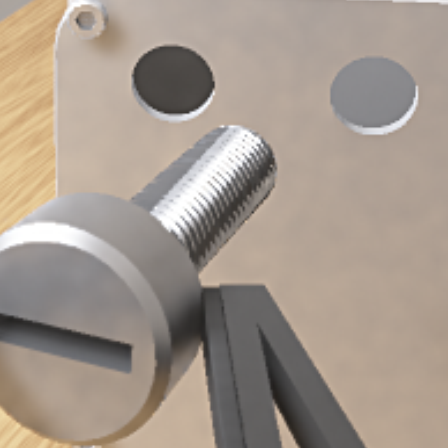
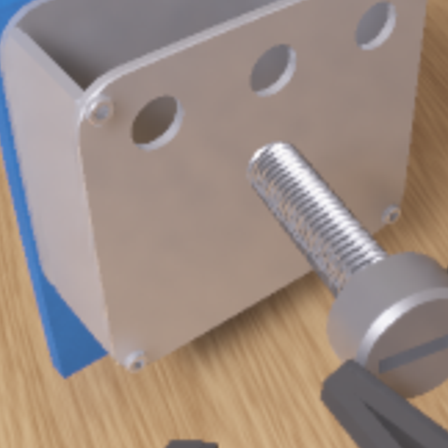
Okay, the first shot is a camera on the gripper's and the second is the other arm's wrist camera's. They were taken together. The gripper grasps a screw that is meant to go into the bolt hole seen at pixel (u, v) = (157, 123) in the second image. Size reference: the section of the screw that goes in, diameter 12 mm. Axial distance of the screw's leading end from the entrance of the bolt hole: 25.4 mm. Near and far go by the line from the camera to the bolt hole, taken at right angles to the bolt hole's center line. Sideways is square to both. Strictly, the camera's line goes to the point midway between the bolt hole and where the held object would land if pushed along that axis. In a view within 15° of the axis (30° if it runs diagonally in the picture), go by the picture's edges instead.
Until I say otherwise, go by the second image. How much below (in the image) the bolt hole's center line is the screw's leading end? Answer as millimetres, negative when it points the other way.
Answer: -9.0
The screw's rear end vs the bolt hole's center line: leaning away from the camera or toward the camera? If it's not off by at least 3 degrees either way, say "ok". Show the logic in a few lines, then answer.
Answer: If it were straight, the screw would be seen about 53° from end-on
It's seen about 38° from end-on
Its rear end leans 53 - 38 = 15° toward the camera, so its tip points away from the camera
Final answer: toward
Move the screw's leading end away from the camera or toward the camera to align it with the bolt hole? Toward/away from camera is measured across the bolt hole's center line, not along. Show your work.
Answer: The second image: tip at (273, 166), bolt hole at (157, 123)
The first image: tip at (236, 165), bolt hole at (172, 83)
Let g be the gap along the axis, d the offset away from the second image's camera, and s the offset downward in the second image
s ≈ -9.0 mm
In the second image it looks 22.9 mm out along the axis: 0.73 g + 0.68 d + 0.02 s = 22.9
In the first image it looks 11.0 mm across the axis (right is positive): 0.7 d - 0.72 s = 11.0
Solving: g = 25.6 mm, d = 6.5 mm
Final answer: toward
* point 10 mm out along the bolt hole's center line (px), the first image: (166, 110)
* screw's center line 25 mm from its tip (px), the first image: (176, 224)
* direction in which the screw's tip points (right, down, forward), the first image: [0.42, -0.17, 0.89]
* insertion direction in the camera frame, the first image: [0.18, -0.34, 0.92]
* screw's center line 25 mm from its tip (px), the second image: (327, 233)
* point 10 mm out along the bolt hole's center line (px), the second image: (184, 147)
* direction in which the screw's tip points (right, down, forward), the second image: [-0.48, -0.53, 0.70]
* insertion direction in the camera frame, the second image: [-0.68, -0.55, 0.49]
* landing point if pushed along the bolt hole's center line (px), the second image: (201, 104)
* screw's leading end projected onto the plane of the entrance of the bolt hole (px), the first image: (244, 90)
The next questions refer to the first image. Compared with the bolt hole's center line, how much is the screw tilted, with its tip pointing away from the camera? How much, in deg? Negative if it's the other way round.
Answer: 7
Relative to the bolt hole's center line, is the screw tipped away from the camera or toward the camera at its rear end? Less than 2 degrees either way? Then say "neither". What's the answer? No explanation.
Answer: toward
